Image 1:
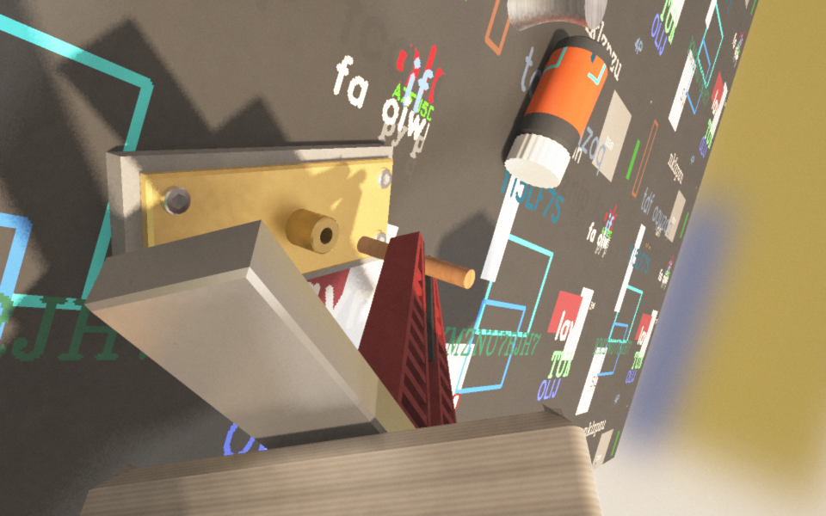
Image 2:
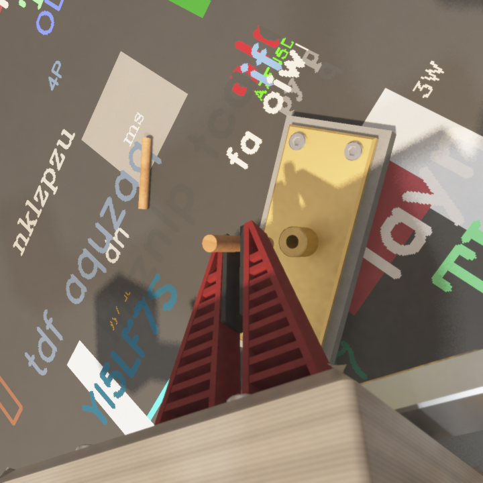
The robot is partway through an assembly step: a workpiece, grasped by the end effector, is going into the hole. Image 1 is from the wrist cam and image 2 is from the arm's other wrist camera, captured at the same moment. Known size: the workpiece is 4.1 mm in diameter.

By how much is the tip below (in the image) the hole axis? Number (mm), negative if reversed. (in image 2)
1
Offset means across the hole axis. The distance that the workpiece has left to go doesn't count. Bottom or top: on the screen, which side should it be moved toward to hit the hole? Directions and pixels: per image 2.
top
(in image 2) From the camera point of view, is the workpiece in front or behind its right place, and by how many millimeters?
Behind, 2 mm
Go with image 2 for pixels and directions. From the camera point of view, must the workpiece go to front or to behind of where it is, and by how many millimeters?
To front, 2 mm
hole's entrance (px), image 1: (326, 235)
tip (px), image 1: (363, 244)
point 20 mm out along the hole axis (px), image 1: (386, 255)
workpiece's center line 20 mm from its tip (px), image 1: (430, 266)
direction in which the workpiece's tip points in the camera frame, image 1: [-0.79, -0.25, 0.56]
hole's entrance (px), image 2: (292, 241)
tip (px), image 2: (267, 244)
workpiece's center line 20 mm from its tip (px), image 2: (231, 243)
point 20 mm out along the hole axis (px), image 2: (262, 241)
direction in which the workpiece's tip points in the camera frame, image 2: [0.50, 0.01, 0.86]
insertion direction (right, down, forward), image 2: [0.50, 0.01, 0.86]
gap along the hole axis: 14 mm
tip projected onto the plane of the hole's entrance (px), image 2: (287, 244)
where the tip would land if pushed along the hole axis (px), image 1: (323, 231)
